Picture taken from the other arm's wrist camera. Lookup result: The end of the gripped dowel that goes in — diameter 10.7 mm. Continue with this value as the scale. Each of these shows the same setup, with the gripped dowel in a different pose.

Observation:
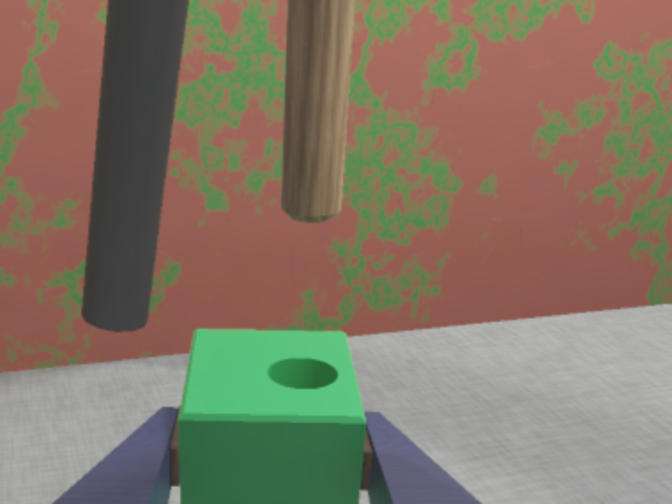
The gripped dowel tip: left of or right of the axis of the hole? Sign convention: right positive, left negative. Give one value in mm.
0.0
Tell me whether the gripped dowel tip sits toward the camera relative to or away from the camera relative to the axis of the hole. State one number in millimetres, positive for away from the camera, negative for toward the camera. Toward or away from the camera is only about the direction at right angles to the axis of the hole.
0.0
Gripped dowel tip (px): [310, 216]
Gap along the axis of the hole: 31.3 mm

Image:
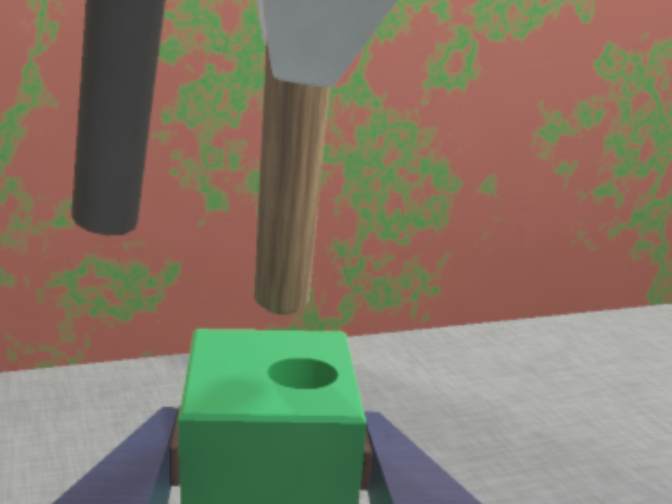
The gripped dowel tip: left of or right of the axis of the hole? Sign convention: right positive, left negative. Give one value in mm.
-4.8
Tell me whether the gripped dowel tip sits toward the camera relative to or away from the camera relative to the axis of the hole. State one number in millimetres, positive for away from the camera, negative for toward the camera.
4.2
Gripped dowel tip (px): [281, 304]
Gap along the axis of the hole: 12.6 mm

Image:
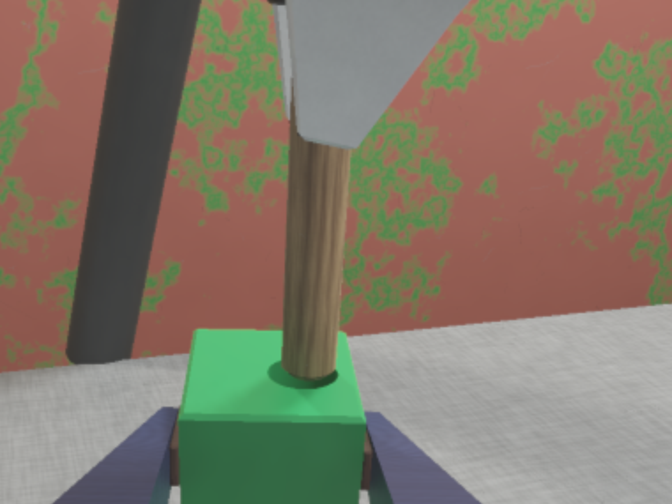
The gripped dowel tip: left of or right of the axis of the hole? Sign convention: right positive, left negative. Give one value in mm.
1.0
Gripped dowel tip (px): [308, 372]
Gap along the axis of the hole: 0.2 mm

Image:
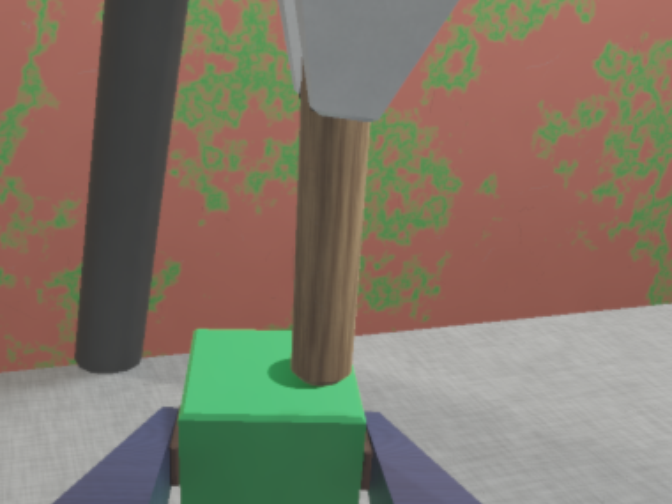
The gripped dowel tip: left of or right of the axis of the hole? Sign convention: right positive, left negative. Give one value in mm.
3.4
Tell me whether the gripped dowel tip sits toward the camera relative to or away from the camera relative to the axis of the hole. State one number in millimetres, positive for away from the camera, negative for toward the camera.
-14.7
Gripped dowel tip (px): [320, 376]
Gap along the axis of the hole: 6.8 mm

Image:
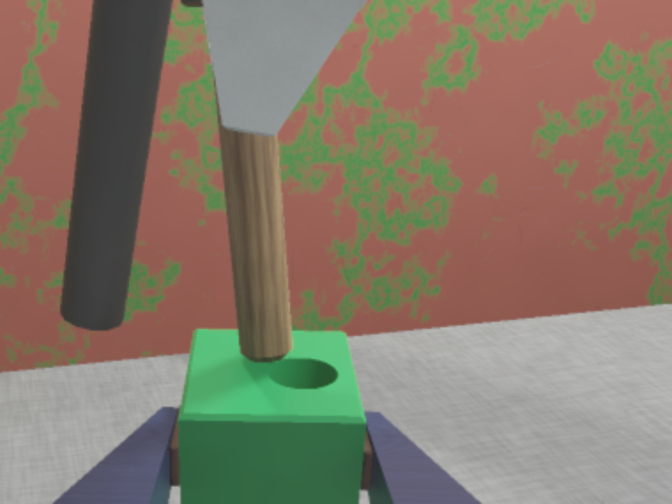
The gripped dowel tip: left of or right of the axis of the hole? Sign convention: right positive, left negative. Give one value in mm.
-7.3
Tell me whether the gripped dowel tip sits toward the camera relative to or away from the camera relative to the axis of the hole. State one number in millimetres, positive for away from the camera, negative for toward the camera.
5.2
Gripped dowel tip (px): [266, 356]
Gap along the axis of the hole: 0.8 mm

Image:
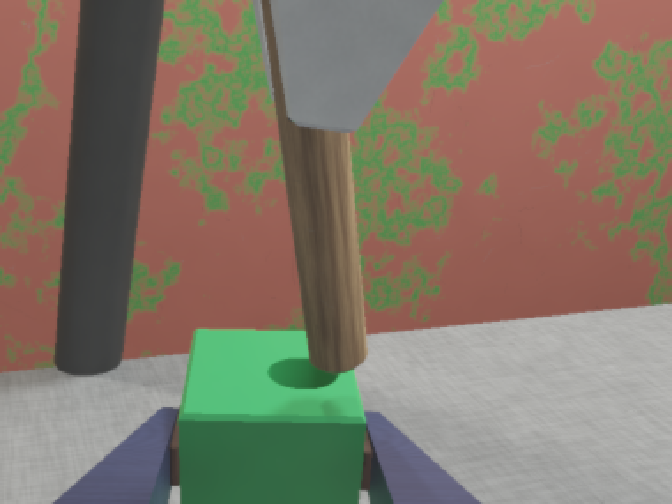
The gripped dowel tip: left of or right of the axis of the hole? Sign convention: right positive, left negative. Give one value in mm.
6.8
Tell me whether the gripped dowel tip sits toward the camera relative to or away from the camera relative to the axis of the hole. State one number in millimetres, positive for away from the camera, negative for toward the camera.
-7.8
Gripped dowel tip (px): [339, 362]
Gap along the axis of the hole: 6.5 mm

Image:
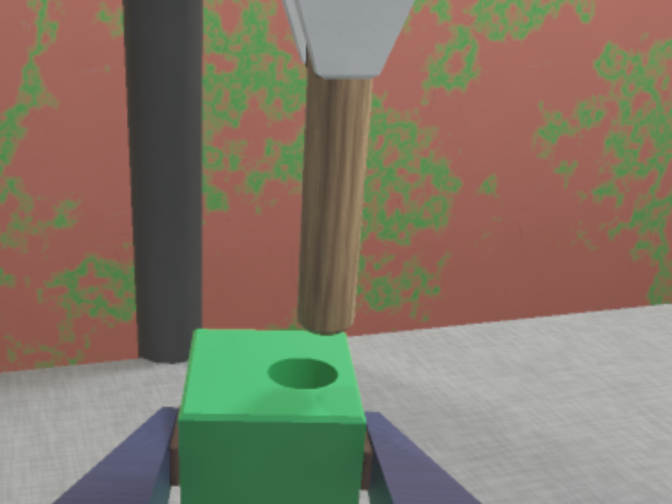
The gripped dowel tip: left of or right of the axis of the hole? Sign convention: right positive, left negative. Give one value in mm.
3.7
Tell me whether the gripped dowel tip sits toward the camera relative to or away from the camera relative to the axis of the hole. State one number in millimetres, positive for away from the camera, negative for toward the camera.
-1.7
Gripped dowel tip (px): [324, 327]
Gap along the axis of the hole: 10.6 mm

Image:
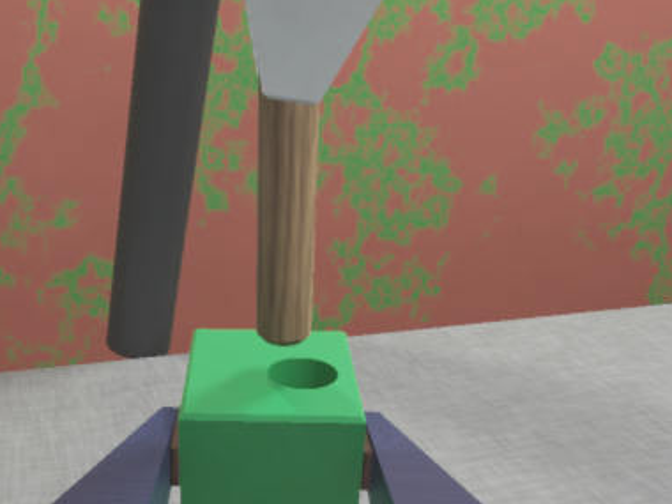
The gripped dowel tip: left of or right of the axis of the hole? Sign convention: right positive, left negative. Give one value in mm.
-4.0
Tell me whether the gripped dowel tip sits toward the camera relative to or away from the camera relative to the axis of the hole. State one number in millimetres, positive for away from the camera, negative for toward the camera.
2.1
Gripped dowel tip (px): [283, 339]
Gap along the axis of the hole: 6.0 mm
